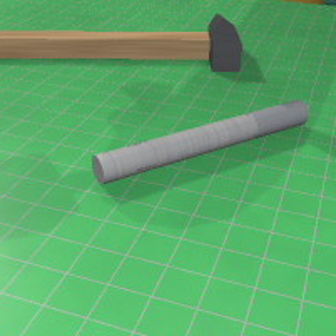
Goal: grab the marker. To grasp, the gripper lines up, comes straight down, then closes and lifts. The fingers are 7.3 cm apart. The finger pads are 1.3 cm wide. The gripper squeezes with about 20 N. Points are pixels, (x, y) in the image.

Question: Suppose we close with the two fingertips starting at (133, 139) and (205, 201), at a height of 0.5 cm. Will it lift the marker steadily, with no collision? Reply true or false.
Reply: true
